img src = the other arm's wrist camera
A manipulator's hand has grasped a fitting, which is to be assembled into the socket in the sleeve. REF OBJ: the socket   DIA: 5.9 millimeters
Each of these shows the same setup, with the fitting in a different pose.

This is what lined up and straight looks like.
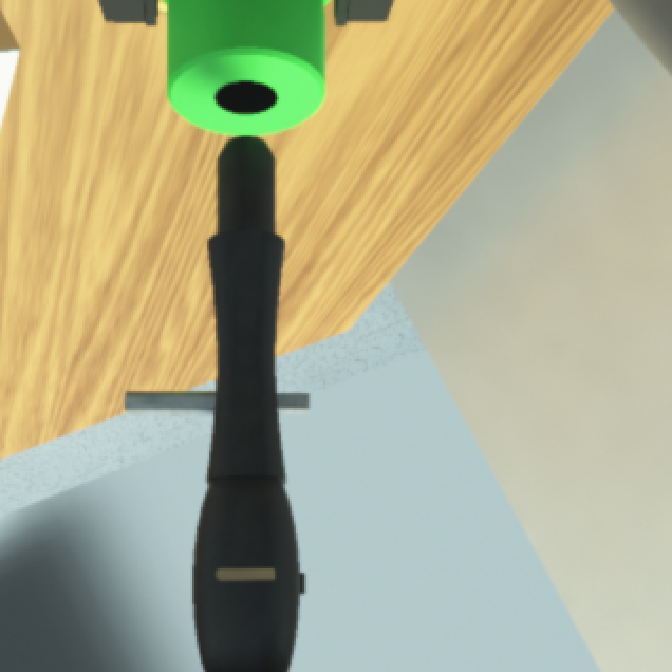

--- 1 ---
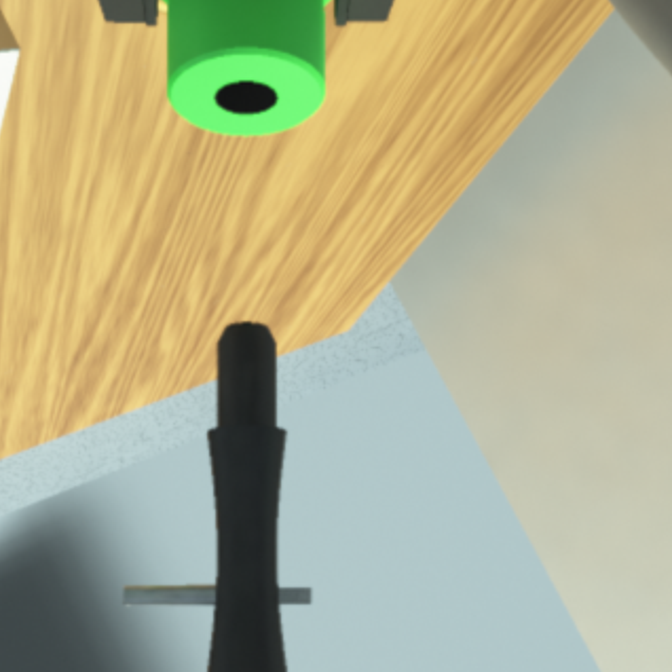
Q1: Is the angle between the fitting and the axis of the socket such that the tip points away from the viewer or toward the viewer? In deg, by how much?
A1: 0°

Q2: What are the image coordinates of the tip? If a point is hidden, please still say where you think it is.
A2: (246, 328)

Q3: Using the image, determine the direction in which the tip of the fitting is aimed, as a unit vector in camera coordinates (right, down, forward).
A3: [0.00, -1.00, 0.10]

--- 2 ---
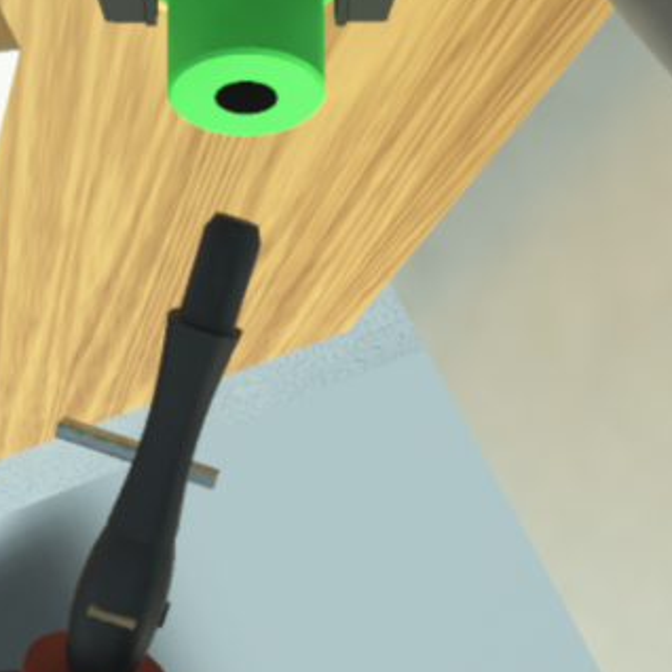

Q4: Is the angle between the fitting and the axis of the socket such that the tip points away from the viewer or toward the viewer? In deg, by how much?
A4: toward, 28°

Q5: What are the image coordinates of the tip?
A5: (237, 219)

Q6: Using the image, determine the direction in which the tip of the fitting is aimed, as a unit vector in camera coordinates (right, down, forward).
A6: [0.31, -0.88, -0.37]

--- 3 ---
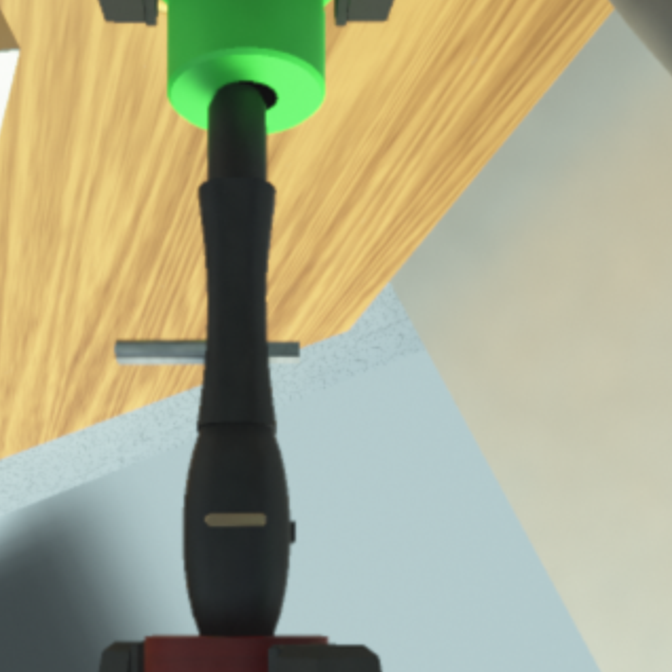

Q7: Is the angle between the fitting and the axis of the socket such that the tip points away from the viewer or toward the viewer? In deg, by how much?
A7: 0°

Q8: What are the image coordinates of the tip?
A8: (237, 95)

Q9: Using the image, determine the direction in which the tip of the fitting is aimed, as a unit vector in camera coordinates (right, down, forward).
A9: [0.00, -1.00, 0.10]

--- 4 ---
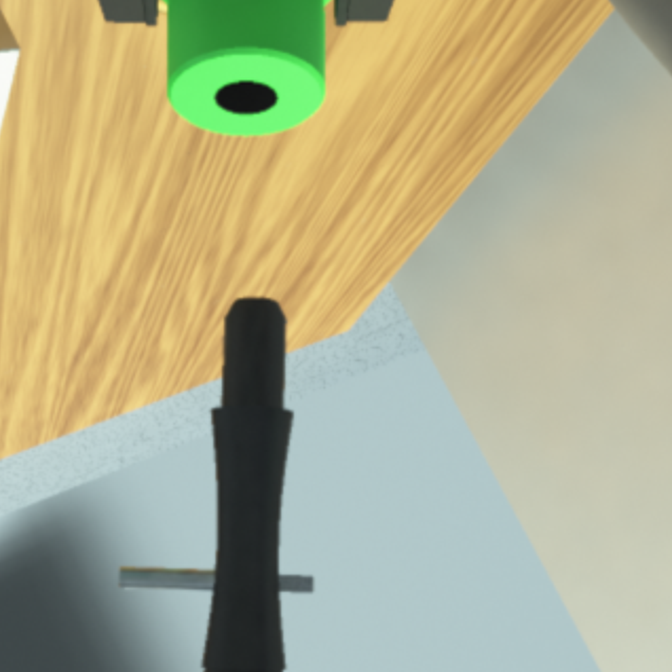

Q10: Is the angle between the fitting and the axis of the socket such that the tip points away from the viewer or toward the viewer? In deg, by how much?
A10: toward, 2°

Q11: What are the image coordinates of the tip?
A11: (256, 303)

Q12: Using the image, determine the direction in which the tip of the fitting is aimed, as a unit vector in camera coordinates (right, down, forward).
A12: [0.03, -1.00, 0.06]

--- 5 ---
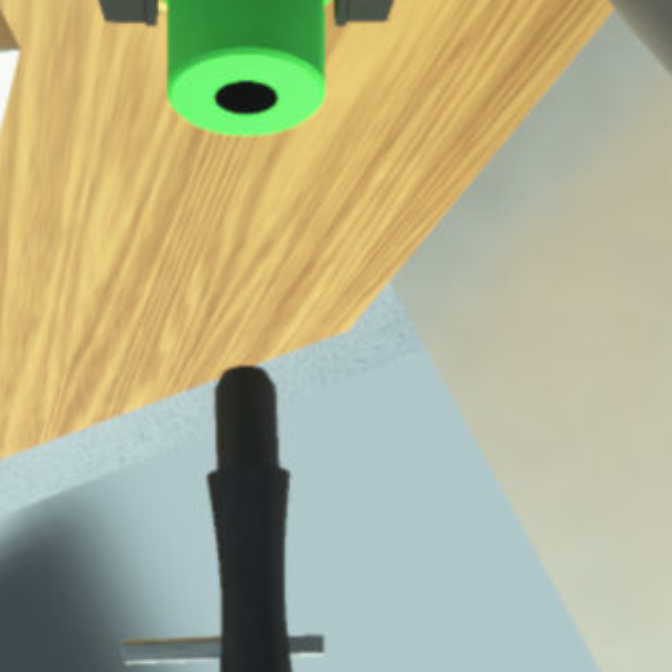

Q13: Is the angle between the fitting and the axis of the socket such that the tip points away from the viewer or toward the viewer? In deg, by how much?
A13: away, 9°

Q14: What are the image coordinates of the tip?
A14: (244, 374)

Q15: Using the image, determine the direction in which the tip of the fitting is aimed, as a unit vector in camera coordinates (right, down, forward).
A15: [-0.04, -0.97, 0.25]

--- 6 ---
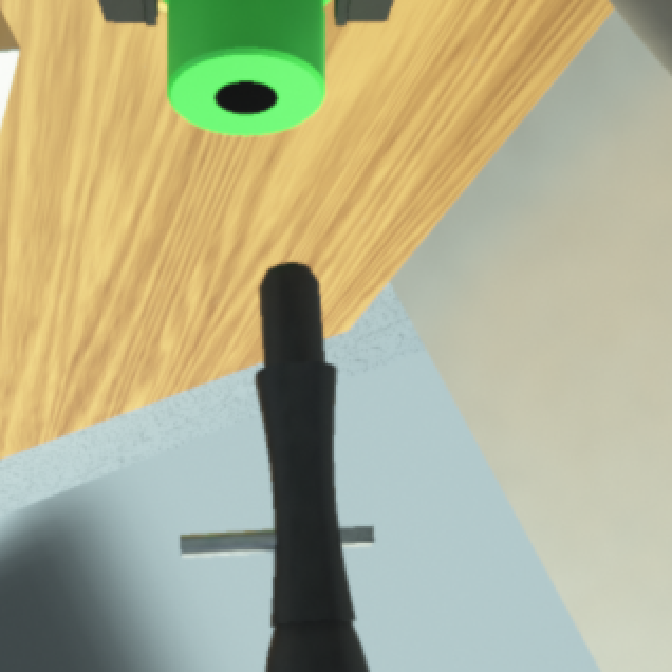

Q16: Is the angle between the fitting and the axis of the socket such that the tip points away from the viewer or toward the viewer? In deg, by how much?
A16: away, 3°

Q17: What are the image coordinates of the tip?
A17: (288, 271)

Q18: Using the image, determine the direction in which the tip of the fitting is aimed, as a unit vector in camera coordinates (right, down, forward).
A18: [-0.06, -0.99, 0.15]

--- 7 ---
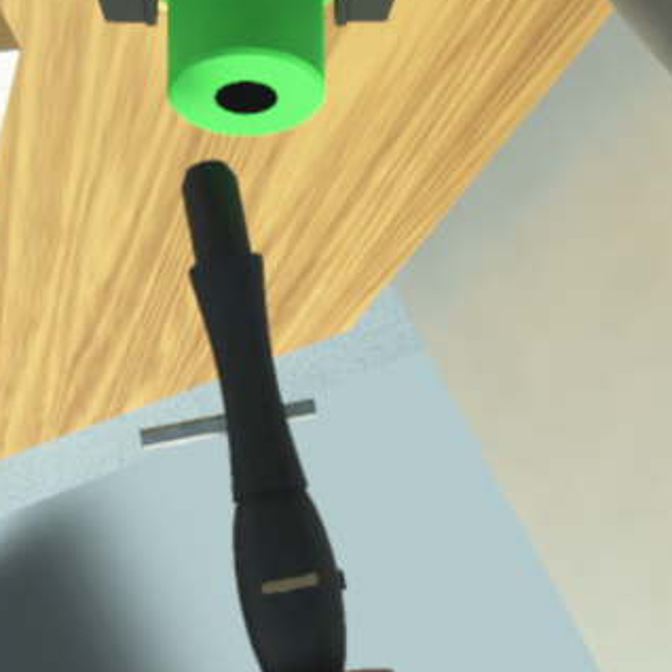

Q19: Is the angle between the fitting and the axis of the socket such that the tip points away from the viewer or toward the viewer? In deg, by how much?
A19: toward, 2°

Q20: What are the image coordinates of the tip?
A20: (206, 169)

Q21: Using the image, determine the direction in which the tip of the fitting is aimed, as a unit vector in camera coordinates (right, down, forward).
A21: [-0.19, -0.98, 0.05]
